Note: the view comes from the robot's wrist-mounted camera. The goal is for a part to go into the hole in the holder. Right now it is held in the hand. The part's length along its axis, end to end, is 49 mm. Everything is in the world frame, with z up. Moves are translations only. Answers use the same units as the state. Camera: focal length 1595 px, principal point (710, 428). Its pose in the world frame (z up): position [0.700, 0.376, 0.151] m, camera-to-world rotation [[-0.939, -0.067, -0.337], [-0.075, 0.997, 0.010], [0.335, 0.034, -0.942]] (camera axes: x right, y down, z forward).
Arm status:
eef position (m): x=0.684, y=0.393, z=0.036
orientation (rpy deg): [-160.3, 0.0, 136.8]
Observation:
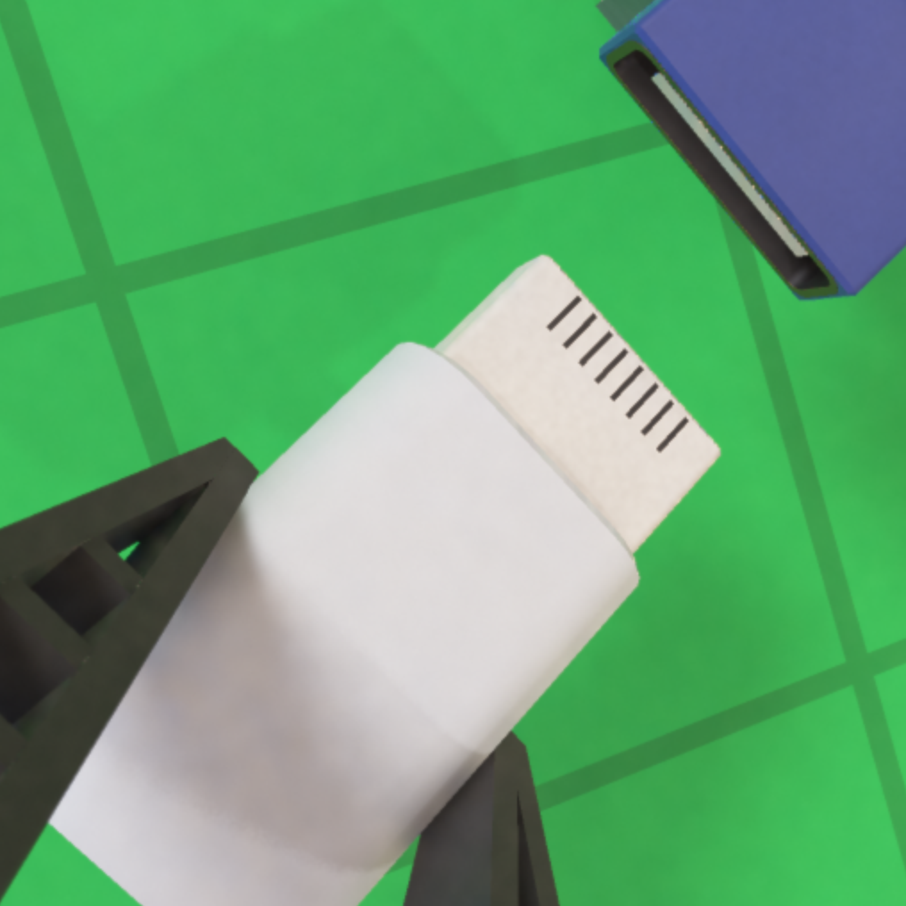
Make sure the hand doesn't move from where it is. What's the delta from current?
x=0.000, y=0.000, z=0.000
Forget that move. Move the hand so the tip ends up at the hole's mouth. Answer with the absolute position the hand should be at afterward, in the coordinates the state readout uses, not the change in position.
x=0.681, y=0.380, z=0.047
